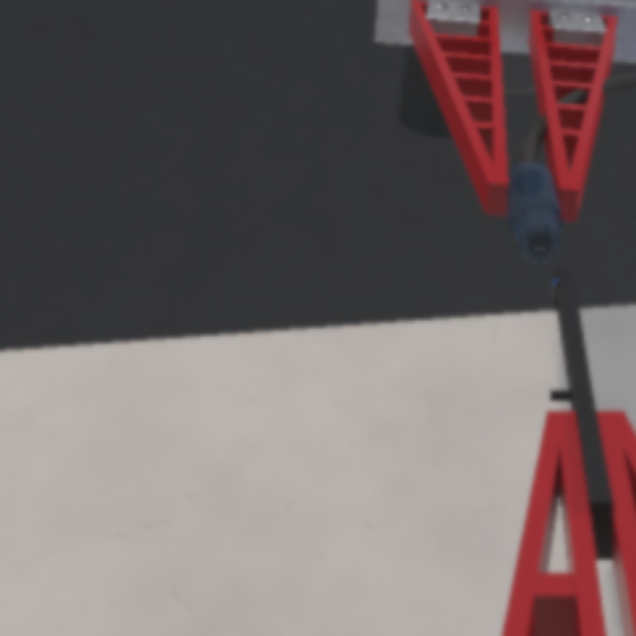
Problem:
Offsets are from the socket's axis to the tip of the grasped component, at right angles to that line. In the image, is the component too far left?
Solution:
No

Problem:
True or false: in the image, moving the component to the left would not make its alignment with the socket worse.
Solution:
True

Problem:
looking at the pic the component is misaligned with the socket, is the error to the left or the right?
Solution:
to the right

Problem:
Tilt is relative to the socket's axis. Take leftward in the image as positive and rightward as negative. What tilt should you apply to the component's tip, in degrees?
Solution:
2°
